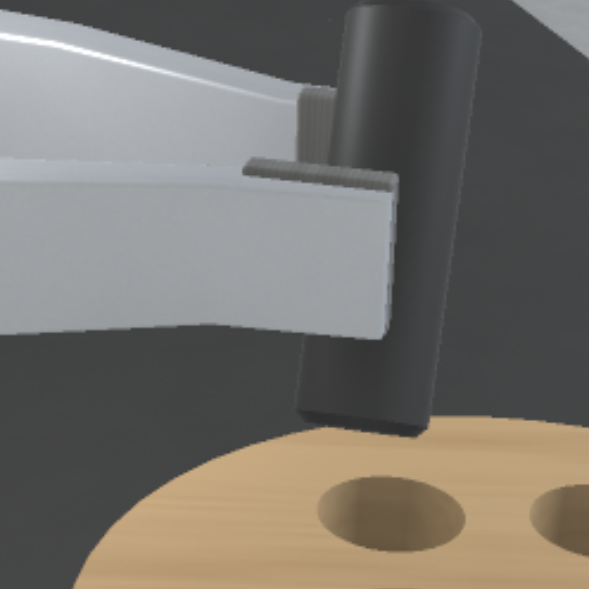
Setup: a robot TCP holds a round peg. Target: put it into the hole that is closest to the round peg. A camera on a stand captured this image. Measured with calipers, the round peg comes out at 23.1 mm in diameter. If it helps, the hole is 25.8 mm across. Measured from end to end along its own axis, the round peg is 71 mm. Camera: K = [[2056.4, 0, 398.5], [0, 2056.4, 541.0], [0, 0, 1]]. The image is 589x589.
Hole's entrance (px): [391, 513]
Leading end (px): [359, 430]
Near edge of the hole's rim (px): [388, 551]
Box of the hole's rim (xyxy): [317, 476, 465, 552]
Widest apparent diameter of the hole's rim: 149 px
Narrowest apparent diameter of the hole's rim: 75 px
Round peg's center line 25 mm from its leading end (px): [379, 283]
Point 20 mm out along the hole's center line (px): [400, 410]
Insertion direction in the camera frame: [-0.08, 0.85, 0.51]
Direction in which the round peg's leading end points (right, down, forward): [-0.13, 0.99, 0.03]
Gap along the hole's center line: 14.9 mm
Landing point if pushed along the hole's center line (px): [353, 506]
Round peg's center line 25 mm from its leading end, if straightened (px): [370, 294]

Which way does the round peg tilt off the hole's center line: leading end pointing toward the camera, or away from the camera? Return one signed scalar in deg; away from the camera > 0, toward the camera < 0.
-29

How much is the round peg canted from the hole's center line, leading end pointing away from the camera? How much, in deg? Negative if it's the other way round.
-29
